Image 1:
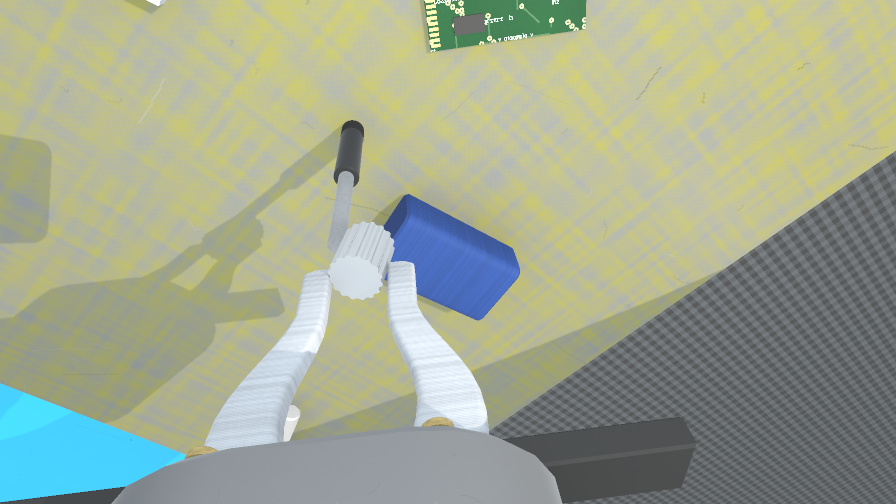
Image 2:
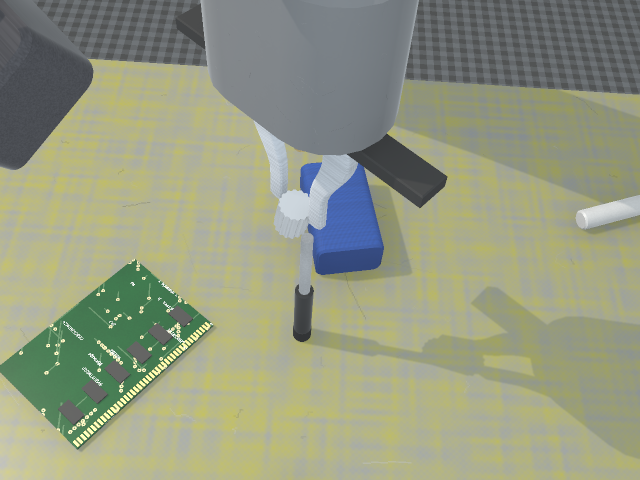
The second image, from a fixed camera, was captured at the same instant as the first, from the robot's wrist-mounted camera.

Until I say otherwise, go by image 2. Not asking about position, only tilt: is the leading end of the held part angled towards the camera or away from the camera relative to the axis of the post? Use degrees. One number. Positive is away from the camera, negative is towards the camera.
+8
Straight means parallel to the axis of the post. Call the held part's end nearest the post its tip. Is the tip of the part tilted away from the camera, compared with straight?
Yes
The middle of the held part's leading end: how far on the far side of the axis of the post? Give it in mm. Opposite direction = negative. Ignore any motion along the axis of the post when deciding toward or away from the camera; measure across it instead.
+6.0
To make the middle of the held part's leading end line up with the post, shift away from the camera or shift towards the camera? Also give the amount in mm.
Towards, 6.0 mm
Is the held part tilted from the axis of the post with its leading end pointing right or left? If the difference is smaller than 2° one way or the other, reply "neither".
Left
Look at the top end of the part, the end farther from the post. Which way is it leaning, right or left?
Right
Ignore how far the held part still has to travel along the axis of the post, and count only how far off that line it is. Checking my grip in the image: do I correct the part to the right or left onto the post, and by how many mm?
Right, 7.3 mm
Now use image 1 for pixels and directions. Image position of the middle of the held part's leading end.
[369, 243]
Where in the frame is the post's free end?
[336, 245]
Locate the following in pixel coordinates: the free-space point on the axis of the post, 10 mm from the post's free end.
[333, 265]
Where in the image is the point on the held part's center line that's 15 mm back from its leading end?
[356, 275]
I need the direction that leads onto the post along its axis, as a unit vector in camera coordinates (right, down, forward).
[-0.10, -0.57, 0.82]
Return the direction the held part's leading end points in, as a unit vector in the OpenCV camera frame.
[0.10, -0.57, 0.82]
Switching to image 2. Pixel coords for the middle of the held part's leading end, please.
[290, 223]
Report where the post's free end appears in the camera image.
[307, 237]
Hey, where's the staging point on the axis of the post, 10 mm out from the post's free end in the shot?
[308, 223]
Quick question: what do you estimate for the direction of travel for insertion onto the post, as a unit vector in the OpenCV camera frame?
[-0.06, 0.57, 0.82]
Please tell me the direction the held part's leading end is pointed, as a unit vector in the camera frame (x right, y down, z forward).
[-0.19, 0.43, 0.88]
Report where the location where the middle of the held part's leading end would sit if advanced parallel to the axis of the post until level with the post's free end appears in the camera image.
[290, 225]
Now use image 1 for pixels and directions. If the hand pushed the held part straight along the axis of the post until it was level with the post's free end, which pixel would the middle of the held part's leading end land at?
[369, 240]
